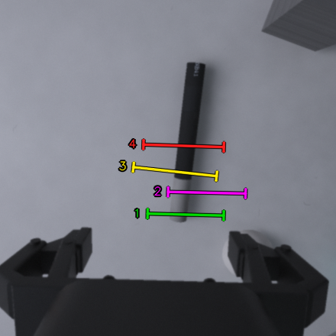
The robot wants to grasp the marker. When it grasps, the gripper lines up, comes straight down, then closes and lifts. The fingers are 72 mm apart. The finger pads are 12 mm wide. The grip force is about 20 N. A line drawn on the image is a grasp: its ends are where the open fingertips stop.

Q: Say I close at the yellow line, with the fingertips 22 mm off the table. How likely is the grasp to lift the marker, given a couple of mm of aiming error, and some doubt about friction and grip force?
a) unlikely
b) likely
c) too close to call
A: a
